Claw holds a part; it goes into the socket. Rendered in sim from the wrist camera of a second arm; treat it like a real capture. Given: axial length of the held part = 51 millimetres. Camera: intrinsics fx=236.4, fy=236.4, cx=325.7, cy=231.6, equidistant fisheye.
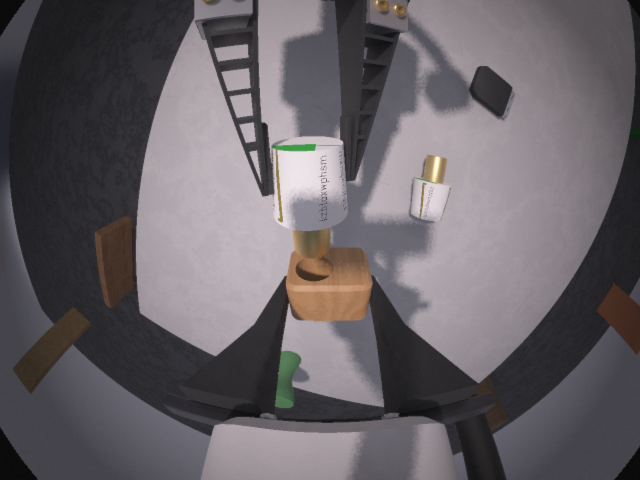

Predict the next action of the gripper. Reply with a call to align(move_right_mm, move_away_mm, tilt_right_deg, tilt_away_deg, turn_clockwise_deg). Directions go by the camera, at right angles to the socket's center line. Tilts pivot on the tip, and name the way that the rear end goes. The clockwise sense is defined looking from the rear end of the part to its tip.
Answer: align(0.3, 0.1, 0, 0, 0)
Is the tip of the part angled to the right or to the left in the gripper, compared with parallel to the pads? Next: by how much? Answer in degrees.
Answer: 0°
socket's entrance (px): (314, 267)
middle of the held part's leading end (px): (312, 247)
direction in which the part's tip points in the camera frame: [0.01, 0.83, 0.56]
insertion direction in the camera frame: [0.01, 0.83, 0.56]
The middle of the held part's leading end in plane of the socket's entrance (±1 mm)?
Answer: no
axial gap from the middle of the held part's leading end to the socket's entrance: 13.7 mm
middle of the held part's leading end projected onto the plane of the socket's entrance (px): (313, 268)
